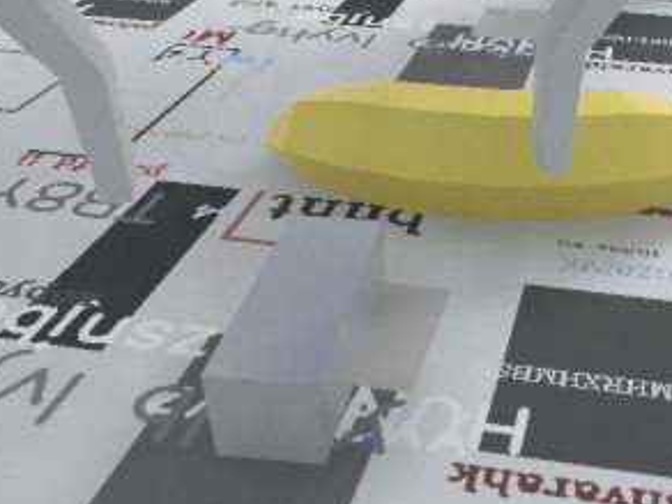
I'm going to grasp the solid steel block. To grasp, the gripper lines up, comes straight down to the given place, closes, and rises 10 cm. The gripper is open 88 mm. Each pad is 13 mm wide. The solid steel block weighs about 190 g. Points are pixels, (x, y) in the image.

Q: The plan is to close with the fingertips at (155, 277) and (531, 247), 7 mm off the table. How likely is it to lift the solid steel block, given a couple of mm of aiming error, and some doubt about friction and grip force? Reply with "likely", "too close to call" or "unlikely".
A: too close to call
